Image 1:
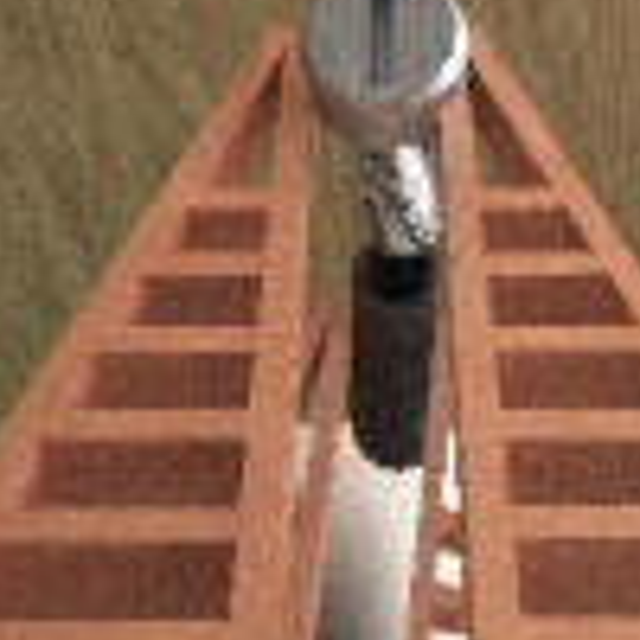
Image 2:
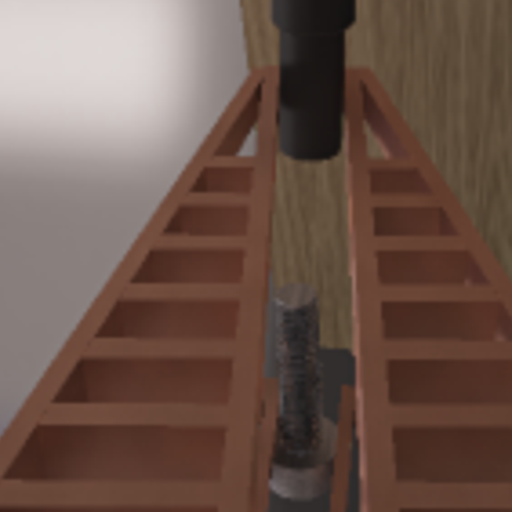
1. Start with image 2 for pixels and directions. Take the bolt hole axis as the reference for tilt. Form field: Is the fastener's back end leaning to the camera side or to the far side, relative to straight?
The back end leans 4° to the camera side.
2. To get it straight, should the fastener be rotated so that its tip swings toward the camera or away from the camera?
Toward the camera
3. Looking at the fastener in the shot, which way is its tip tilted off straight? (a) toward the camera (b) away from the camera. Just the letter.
b
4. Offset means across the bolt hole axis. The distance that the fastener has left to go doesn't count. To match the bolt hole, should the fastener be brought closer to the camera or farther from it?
Farther
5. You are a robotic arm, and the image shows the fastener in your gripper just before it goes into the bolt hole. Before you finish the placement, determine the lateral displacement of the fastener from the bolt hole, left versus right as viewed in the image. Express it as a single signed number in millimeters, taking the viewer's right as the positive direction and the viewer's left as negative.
-2 mm
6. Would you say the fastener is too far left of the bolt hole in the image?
Yes
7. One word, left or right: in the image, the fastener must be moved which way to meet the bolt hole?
right
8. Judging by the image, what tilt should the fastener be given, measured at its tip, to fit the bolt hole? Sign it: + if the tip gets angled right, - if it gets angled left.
2°
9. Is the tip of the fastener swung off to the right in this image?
No.
